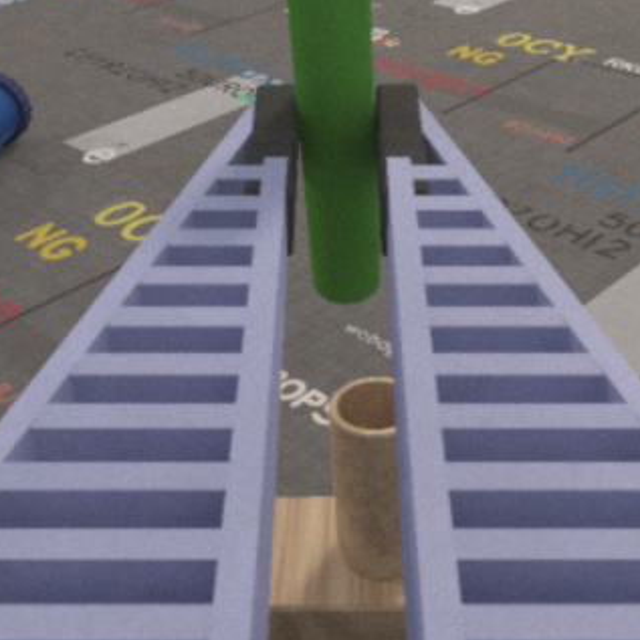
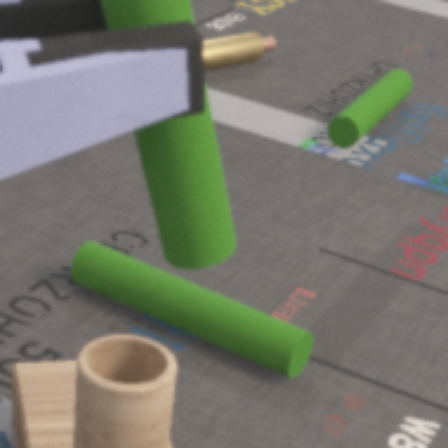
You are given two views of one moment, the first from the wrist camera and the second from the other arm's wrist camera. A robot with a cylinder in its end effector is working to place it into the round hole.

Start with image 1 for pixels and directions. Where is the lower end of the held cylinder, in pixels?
(346, 278)
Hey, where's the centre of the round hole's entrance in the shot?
(375, 404)
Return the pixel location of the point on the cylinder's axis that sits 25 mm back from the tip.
(339, 171)
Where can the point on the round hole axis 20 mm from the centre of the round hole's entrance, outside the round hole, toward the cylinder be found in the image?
(370, 303)
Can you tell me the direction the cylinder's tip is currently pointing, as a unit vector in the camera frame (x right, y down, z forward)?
[0.05, 0.75, 0.65]
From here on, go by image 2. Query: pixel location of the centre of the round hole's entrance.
(127, 360)
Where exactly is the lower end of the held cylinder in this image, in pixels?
(200, 248)
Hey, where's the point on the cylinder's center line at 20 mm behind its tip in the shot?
(175, 136)
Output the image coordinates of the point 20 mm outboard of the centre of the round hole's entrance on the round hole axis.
(135, 252)
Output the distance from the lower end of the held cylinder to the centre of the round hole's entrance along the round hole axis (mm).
18 mm
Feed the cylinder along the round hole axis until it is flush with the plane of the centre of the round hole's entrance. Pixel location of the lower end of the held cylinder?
(189, 342)
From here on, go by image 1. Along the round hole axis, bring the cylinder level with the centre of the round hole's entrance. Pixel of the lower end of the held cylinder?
(351, 365)
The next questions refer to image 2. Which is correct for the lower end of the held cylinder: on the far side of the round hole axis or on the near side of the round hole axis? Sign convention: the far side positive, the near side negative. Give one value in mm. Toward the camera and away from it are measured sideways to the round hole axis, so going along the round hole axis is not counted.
7
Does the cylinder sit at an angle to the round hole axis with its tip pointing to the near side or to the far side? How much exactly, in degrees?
far side, 6 degrees
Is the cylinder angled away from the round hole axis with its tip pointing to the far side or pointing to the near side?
far side
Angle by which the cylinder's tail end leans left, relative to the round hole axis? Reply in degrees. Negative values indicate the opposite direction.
16
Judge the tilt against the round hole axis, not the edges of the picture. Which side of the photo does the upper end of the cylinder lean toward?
The left.
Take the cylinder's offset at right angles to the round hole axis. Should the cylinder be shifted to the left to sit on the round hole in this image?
Yes
